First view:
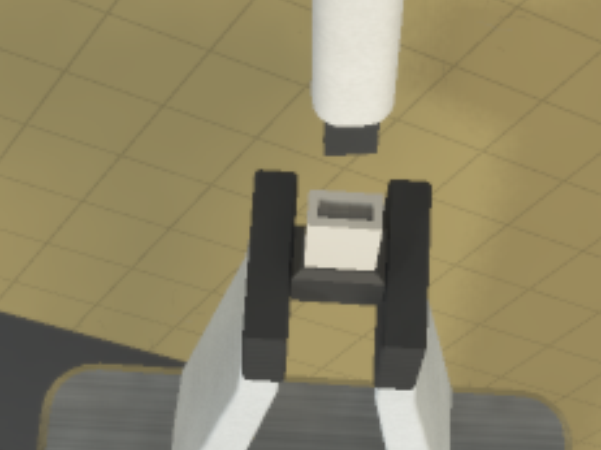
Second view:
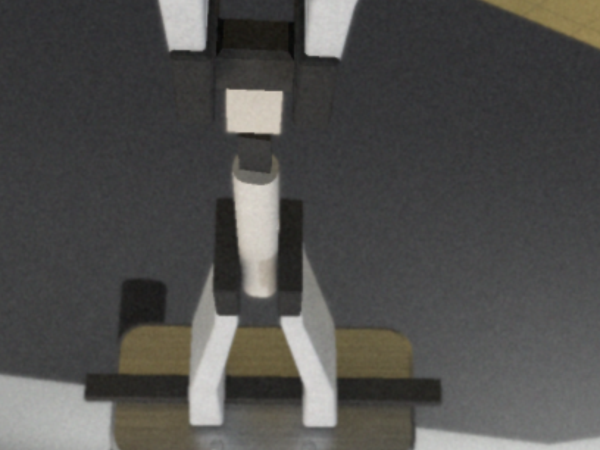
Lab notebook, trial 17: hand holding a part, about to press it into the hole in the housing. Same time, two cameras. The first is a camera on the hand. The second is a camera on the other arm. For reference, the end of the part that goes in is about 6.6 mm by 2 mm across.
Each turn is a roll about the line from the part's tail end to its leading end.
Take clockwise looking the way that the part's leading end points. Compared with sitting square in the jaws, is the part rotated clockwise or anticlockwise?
Anticlockwise
